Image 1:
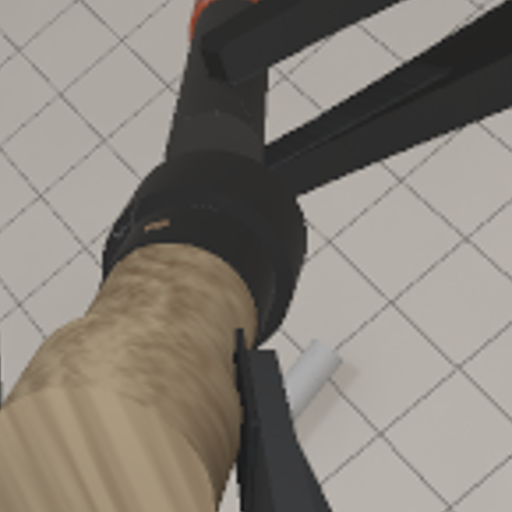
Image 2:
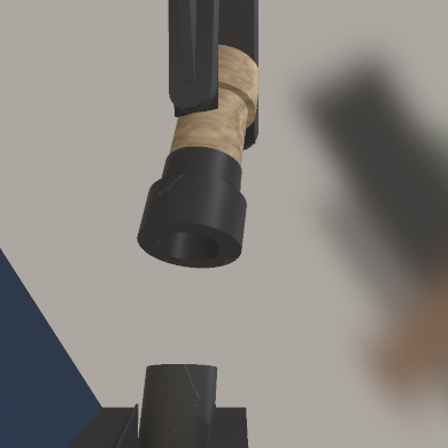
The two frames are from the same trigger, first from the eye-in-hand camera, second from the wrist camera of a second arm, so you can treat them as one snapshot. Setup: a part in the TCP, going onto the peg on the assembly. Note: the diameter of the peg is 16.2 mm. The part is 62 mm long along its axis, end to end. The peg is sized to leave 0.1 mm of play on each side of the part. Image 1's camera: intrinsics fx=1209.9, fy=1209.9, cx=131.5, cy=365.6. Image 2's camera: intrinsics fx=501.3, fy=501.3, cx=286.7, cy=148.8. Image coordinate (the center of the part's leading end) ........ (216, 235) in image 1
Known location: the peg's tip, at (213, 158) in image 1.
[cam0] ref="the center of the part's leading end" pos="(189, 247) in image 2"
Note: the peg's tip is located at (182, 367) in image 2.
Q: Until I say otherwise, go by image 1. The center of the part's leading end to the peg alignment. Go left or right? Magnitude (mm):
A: left, 2 mm

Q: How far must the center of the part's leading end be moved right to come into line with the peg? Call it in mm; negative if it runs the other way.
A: -2

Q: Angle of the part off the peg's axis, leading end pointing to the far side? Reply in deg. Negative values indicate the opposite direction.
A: 0.1

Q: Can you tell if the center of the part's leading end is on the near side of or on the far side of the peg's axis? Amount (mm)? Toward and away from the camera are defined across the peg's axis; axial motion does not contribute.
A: 0 mm

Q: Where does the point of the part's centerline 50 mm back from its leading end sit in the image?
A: (124, 427)

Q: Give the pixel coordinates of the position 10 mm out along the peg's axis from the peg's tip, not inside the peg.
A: (209, 183)

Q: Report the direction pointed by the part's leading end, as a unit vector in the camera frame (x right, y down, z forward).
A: [0.26, -0.52, 0.81]

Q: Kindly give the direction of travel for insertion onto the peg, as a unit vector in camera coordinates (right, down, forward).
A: [0.12, -0.54, 0.83]

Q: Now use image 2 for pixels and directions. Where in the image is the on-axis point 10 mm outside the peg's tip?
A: (186, 322)

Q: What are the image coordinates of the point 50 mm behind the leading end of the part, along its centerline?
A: (216, 101)

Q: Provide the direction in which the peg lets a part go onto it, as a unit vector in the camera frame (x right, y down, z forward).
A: [0.01, 0.88, -0.48]

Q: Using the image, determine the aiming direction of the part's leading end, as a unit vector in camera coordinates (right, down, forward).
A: [-0.05, 0.80, -0.59]

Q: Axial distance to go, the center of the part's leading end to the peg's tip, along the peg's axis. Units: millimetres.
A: 28 mm

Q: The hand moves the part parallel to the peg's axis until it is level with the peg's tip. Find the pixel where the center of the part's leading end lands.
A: (179, 366)

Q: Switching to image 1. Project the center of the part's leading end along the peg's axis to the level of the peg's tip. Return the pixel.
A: (226, 157)
